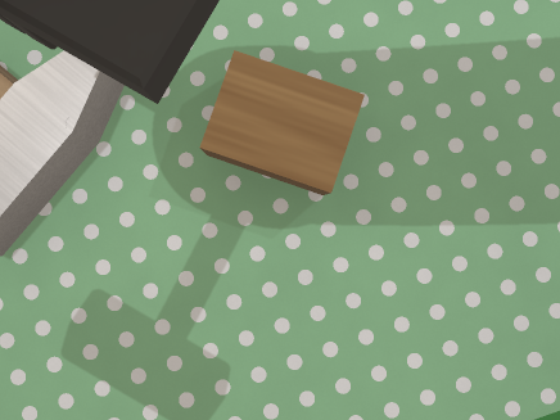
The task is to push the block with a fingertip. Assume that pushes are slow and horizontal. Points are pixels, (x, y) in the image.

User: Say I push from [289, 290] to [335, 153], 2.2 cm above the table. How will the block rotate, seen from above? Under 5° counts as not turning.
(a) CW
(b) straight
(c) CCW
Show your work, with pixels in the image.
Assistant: In the image, it goes mostly up.
The center of mass is at [281, 126].
The push's line passes right of the center of mass.
Pushing up, right of the center of mass, turns it counterclockwise.
Answer: c
